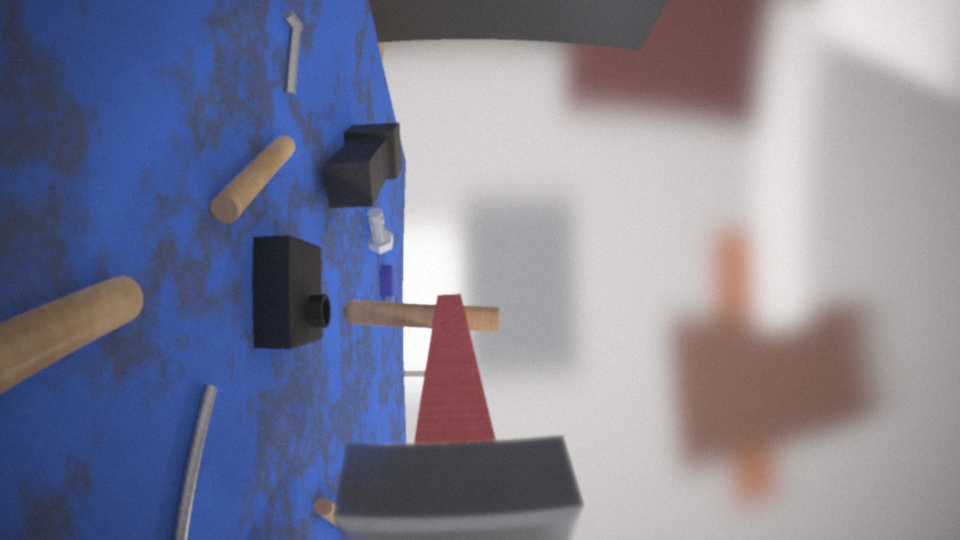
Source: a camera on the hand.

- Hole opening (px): x=326, y=311
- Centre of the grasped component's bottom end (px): x=344, y=311
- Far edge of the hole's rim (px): x=330, y=311
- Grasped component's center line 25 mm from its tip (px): x=410, y=315
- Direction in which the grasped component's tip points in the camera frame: [-1.00, -0.05, -0.04]
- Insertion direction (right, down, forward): [-1.00, 0.02, -0.05]
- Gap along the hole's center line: 7.2 mm
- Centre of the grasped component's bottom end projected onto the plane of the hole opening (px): x=326, y=311
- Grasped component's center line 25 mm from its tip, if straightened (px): x=410, y=310
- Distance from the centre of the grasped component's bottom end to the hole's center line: 0.4 mm
